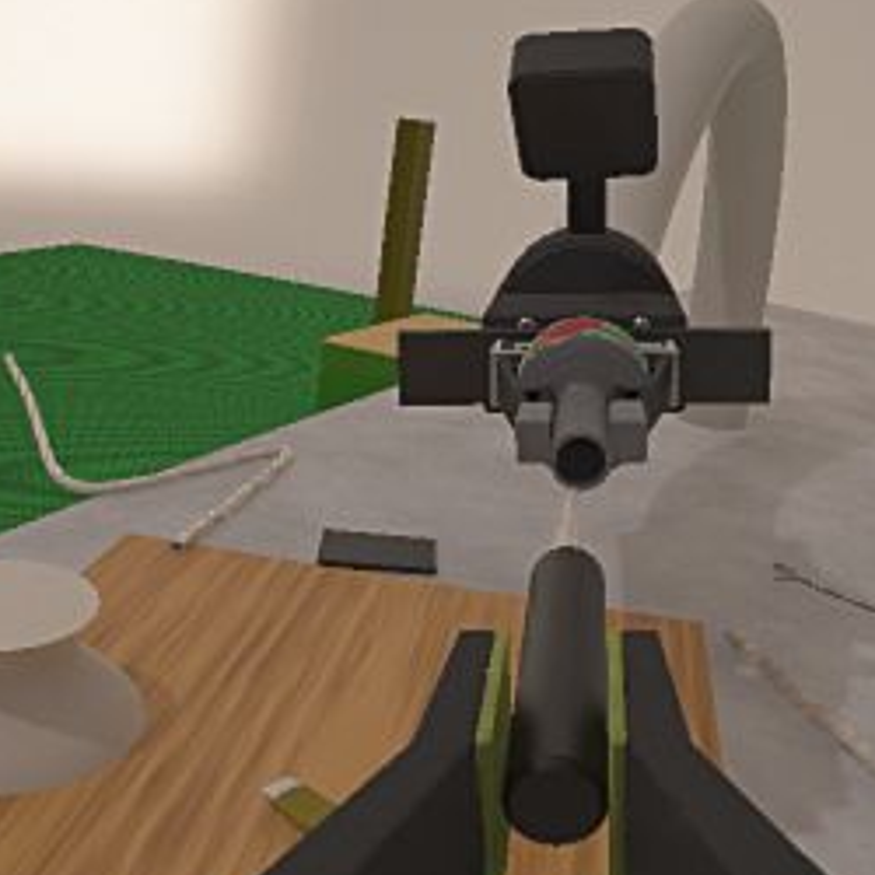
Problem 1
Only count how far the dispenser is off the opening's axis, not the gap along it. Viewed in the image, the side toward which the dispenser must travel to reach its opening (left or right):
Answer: Right
